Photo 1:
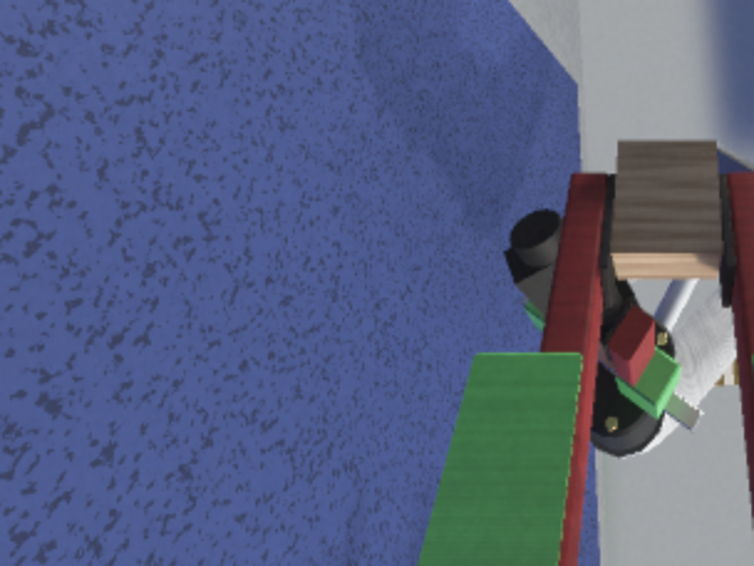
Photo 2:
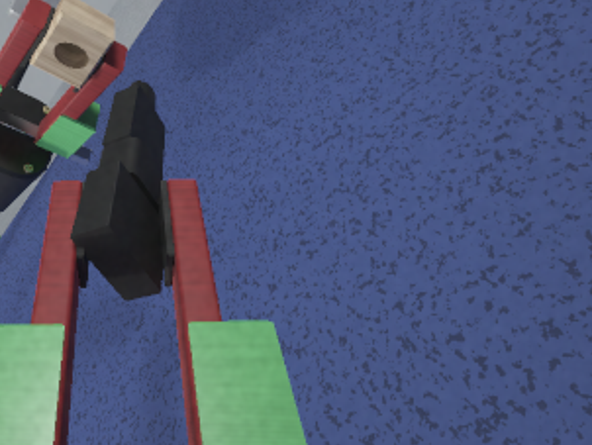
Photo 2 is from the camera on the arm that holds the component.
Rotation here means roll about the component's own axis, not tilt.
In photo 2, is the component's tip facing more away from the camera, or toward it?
Away
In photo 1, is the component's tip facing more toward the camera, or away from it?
Toward
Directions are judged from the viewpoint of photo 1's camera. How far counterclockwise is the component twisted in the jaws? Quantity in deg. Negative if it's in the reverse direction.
-29
